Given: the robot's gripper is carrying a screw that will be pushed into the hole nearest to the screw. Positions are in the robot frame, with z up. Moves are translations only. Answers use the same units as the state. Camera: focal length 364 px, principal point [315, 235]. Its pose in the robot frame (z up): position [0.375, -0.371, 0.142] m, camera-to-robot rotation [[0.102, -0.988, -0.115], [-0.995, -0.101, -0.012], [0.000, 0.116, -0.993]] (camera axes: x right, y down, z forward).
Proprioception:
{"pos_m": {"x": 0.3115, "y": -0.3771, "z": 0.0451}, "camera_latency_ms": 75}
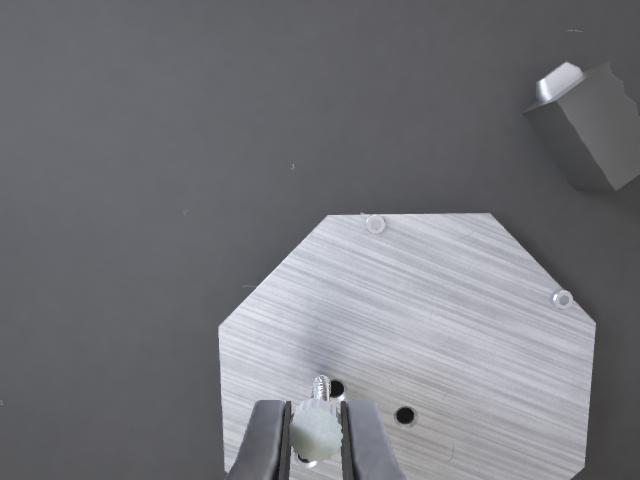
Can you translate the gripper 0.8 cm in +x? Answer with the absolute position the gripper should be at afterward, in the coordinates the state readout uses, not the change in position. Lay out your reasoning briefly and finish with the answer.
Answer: Now at {"x": 0.3115, "y": -0.3771, "z": 0.0451}
Move by {"x": 0.0080, "y": 0.0000, "z": 0.0000}
x: 0.3115 + 0.0080 = 0.3195
y: -0.3771 + 0.0000 = -0.3771
z: 0.0451 + 0.0000 = 0.0451
Final answer: {"x": 0.3195, "y": -0.3771, "z": 0.0451}

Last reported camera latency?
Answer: 75 ms

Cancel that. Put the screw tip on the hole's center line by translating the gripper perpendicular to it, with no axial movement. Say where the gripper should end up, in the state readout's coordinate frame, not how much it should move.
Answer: {"x": 0.3073, "y": -0.3822, "z": 0.0451}
